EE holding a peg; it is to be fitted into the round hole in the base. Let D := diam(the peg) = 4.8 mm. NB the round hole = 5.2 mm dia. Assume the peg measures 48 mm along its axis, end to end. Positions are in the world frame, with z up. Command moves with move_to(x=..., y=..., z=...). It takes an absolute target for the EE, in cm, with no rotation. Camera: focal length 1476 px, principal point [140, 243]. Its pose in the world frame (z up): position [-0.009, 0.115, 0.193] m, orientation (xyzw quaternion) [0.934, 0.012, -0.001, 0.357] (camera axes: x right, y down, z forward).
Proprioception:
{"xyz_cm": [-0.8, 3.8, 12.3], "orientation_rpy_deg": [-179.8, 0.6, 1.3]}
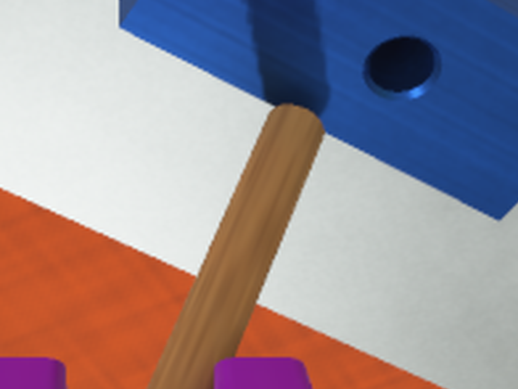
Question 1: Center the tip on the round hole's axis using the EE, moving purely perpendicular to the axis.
move_to(x=0.0, y=4.3, z=12.3)
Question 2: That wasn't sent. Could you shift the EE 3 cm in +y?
move_to(x=-0.8, y=6.8, z=12.3)
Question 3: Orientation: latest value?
[-179.8, 0.6, 1.3]
